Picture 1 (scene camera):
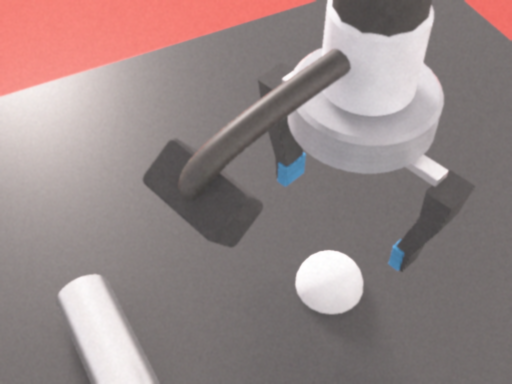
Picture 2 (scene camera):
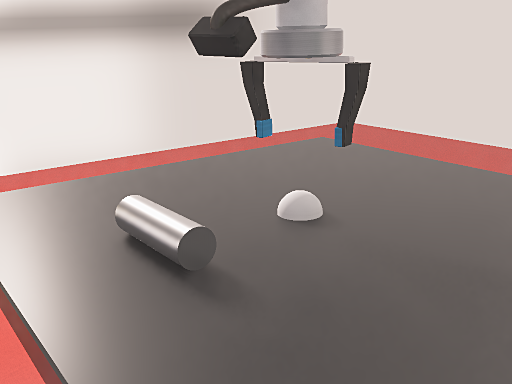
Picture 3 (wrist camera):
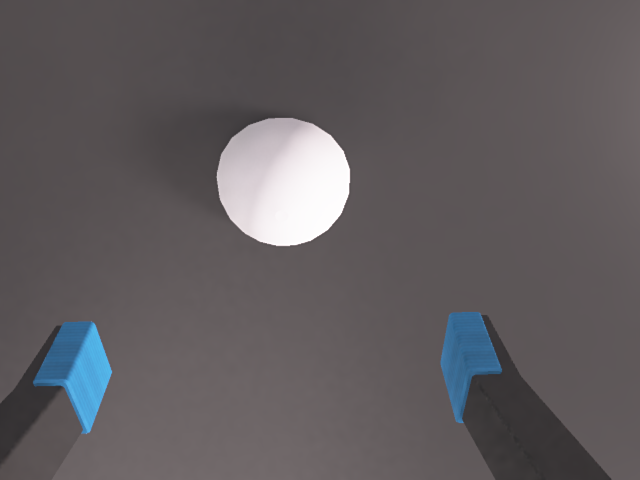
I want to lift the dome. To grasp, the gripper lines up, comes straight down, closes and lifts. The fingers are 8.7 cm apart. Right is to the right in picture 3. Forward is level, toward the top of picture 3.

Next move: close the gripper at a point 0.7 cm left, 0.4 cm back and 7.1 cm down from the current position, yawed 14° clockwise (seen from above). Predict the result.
It's held firmly, and lifts cleanly.
